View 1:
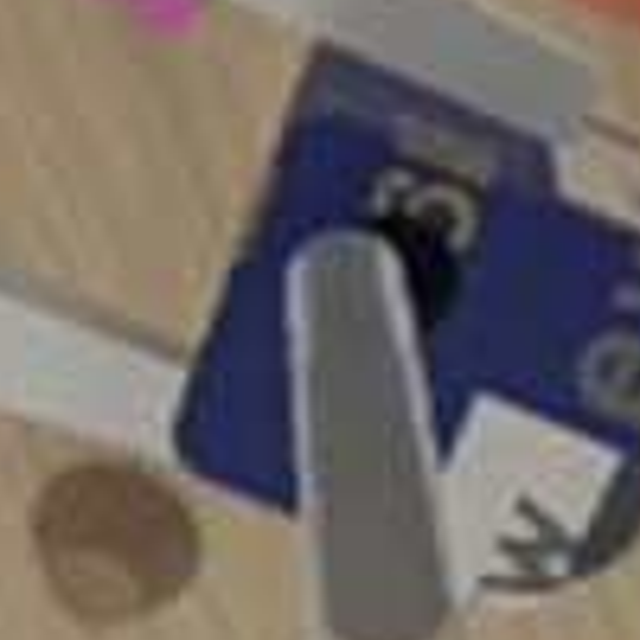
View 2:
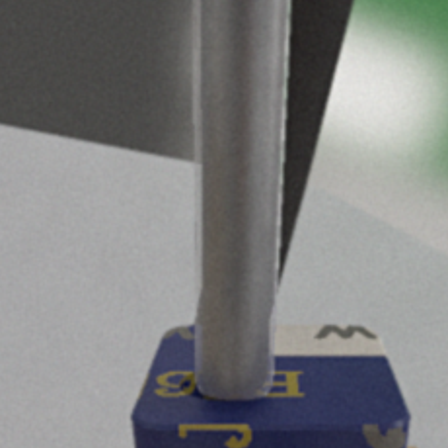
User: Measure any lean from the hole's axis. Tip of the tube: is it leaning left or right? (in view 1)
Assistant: Left.

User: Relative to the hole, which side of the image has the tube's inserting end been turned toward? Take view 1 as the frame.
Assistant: Left

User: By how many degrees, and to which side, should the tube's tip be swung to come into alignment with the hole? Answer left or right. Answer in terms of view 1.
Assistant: 5 degrees, right

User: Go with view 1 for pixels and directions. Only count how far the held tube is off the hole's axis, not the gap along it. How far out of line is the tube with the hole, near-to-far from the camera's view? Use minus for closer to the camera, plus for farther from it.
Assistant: +0.6 mm

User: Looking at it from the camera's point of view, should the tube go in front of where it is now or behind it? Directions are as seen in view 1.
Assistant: front

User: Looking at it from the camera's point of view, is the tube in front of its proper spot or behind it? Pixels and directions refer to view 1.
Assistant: behind

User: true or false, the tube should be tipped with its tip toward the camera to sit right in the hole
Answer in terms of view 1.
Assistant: false

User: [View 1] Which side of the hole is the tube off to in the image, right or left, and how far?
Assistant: Left, 3.9 mm

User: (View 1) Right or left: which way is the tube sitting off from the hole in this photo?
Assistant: left

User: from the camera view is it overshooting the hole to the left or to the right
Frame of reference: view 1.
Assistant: to the left
